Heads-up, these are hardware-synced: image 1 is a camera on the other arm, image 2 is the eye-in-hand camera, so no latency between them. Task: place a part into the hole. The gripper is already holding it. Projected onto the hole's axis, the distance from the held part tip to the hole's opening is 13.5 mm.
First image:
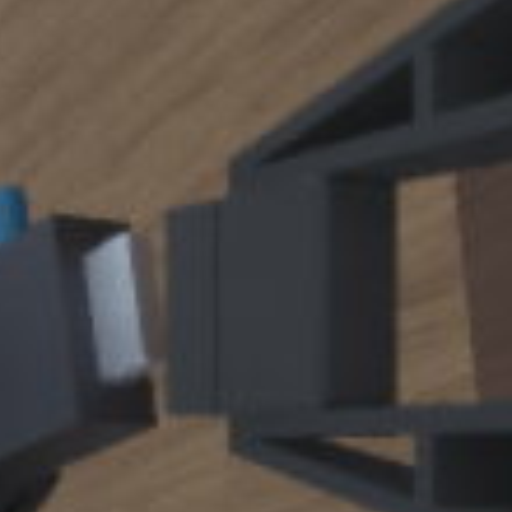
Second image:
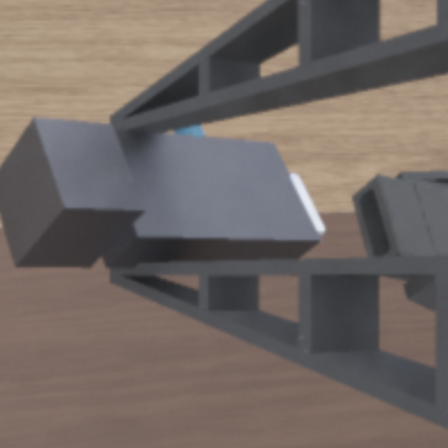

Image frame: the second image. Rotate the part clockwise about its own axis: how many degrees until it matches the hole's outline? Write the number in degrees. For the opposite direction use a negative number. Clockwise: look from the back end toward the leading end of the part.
1

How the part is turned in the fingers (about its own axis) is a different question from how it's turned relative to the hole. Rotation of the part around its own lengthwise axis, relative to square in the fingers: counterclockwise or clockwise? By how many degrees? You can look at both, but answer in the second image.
31 degrees counterclockwise

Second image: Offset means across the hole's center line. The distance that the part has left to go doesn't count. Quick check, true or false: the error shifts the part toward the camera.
False

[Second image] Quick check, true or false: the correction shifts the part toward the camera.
True

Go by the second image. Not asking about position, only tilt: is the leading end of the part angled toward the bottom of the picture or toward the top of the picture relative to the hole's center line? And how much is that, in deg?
7 degrees up

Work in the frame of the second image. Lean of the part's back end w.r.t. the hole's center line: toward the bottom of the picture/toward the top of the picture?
down

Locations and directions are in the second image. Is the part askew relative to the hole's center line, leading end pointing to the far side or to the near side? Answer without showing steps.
far side

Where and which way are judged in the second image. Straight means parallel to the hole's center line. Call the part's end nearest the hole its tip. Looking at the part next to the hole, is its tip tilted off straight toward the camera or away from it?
Its tip is tilted off away from the camera.
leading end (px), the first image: (147, 296)
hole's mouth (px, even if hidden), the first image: (199, 314)
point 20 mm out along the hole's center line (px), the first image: (91, 328)
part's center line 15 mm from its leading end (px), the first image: (65, 340)
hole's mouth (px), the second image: (374, 223)
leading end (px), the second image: (306, 206)
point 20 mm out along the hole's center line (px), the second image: (289, 205)
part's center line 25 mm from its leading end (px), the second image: (212, 202)
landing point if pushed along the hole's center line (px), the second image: (361, 219)
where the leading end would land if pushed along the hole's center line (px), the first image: (223, 284)

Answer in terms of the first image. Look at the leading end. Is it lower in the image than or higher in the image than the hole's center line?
higher

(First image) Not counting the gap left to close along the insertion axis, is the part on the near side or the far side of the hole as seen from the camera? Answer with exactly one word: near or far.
far
